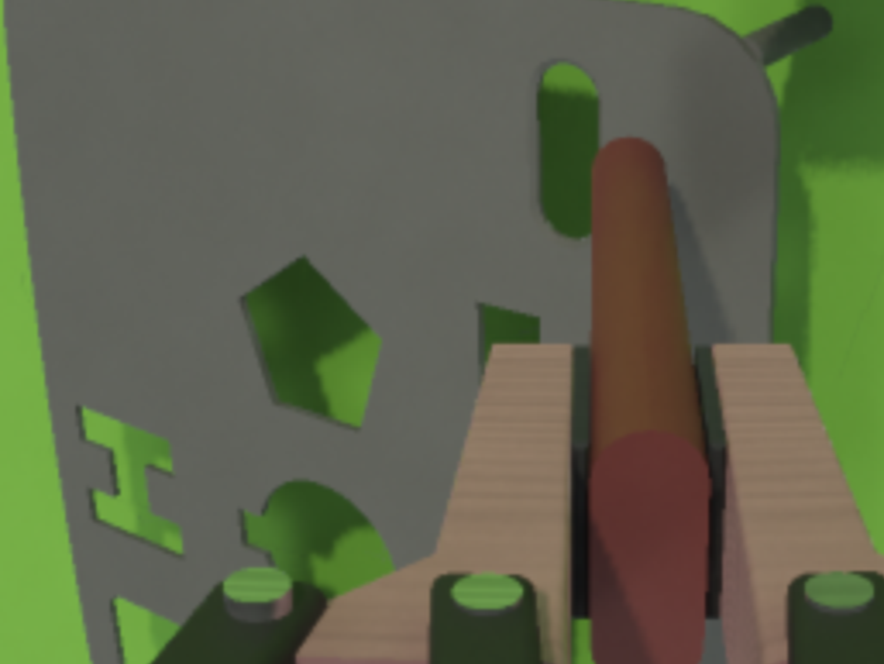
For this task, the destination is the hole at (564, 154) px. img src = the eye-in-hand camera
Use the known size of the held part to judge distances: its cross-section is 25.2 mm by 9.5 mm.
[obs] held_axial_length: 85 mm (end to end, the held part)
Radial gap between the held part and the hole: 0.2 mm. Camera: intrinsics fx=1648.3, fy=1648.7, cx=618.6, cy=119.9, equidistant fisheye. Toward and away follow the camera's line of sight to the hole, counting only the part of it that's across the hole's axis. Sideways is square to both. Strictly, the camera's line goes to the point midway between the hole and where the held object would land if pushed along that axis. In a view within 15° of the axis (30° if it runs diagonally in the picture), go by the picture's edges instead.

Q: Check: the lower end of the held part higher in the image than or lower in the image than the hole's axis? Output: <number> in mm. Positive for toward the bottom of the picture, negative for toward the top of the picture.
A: +12.9
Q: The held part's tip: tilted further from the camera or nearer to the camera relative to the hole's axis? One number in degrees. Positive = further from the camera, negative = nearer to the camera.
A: +27
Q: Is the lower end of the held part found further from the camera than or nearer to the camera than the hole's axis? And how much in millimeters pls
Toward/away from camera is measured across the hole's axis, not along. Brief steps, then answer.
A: Tip at (628, 230), hole at (564, 154)
Gap along the axis ≈ 10.8 mm
Pushed straight in, it lands at (668, 206)
Its miss has a component of 67.1 px nearer to the camera
Scale that way ≈ 5.97 px/mm
Offset = 67.1 / 5.97 = 11.2 mm
=> nearer, 11.2 mm
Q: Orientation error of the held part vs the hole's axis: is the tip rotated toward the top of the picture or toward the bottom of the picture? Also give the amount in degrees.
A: up, 16°
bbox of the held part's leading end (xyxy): [591, 137, 666, 319]
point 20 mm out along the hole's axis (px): (482, 195)
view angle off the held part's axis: 19°
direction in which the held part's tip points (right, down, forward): [-0.01, -0.26, 0.96]
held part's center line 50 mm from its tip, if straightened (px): (390, 370)
